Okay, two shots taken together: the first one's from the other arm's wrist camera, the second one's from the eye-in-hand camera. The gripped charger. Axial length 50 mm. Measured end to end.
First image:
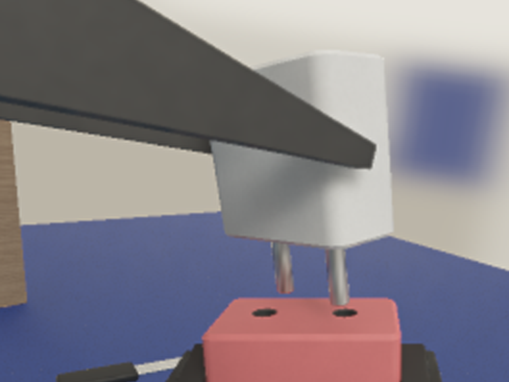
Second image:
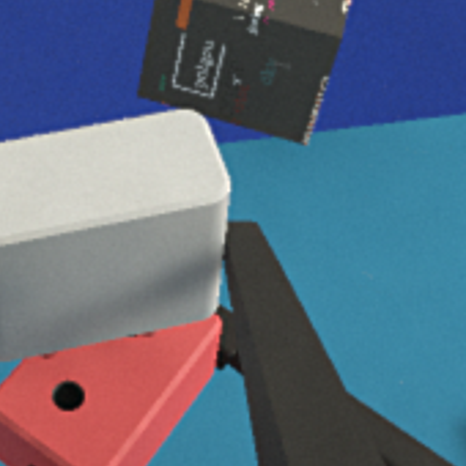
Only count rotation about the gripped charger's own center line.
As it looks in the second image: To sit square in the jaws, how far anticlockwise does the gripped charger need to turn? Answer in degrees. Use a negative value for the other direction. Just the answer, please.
-12

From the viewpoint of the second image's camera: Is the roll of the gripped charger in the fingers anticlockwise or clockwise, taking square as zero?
anticlockwise

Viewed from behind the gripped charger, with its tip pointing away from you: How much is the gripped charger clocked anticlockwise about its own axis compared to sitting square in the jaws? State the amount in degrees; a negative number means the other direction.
12

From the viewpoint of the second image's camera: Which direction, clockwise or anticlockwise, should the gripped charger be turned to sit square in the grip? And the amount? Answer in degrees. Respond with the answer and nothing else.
clockwise, 12 degrees
